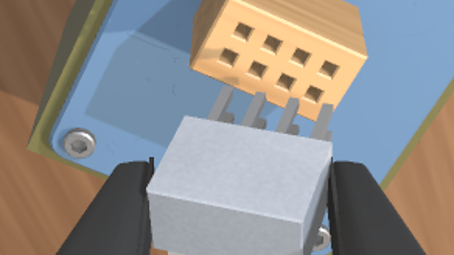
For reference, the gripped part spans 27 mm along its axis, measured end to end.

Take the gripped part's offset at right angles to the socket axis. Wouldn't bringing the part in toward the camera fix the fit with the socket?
Yes
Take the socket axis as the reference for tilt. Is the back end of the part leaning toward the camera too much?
No
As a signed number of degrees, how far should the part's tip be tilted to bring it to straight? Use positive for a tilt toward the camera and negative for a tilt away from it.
-7°
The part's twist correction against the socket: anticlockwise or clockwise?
The twist correction is clockwise.
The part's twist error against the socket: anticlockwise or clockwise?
The twist error is anticlockwise.
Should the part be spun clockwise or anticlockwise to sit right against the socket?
clockwise
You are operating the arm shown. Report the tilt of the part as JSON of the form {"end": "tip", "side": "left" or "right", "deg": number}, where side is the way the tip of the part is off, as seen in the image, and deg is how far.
{"end": "tip", "side": "right", "deg": 17}
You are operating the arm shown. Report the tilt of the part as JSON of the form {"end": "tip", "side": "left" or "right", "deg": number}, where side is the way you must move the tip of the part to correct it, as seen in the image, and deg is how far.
{"end": "tip", "side": "left", "deg": 17}
